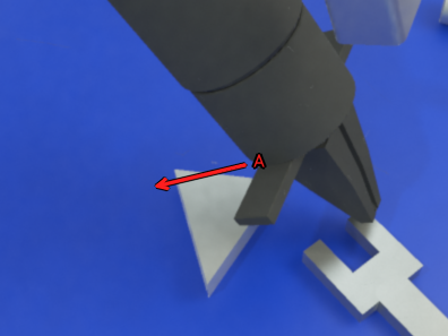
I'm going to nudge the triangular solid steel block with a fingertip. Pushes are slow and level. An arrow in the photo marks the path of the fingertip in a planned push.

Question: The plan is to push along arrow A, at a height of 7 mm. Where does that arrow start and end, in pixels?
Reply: From (244, 165) to (157, 185)

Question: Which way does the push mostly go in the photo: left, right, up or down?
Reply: left

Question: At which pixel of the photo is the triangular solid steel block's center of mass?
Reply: (221, 217)

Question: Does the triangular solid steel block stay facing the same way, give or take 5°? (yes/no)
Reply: no
